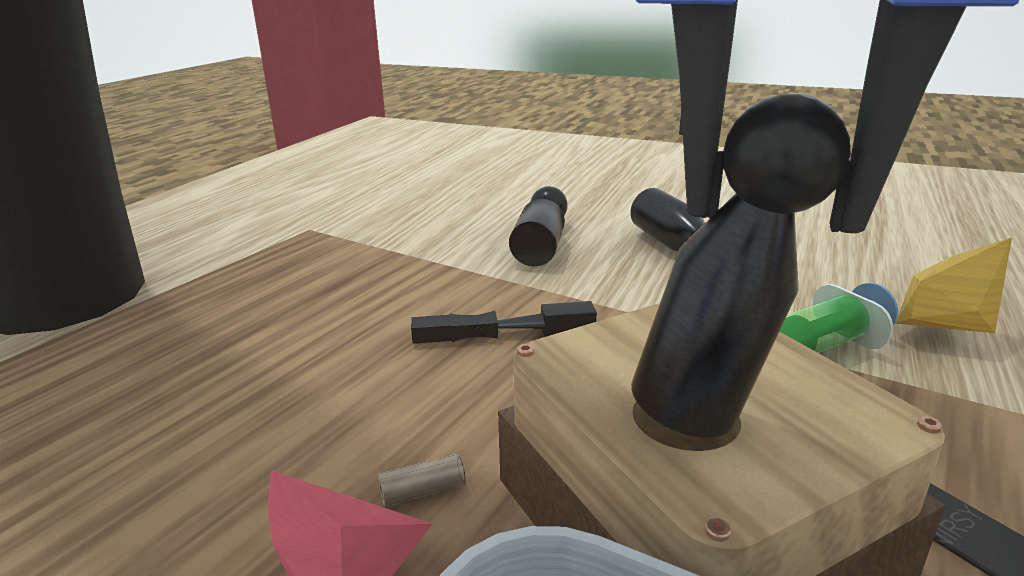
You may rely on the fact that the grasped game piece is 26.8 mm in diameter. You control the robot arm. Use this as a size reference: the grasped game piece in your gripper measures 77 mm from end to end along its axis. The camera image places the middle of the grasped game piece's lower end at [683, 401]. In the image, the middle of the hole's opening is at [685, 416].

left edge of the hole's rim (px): [633, 407]
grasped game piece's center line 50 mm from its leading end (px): [757, 220]
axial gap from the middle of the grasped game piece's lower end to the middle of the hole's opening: 6.2 mm
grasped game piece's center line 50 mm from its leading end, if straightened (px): [705, 211]
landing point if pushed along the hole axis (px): [680, 421]

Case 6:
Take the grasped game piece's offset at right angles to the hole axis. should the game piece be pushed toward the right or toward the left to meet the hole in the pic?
toward the right

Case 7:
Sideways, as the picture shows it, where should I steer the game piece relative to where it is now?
Further right

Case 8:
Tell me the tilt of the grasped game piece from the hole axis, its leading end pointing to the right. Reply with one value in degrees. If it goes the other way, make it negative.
-13

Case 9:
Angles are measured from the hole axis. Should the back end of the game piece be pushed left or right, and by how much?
Left, 13°

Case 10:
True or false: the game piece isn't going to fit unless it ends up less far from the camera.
False

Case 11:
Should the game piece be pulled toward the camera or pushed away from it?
pushed
